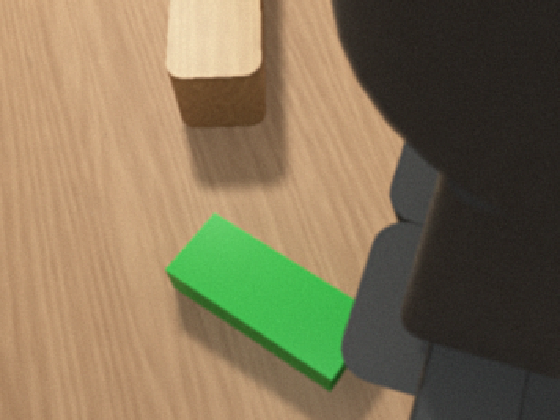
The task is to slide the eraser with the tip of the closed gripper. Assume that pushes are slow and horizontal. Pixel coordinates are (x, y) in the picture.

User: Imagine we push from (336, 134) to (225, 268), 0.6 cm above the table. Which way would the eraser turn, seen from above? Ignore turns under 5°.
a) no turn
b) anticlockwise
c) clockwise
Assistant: b
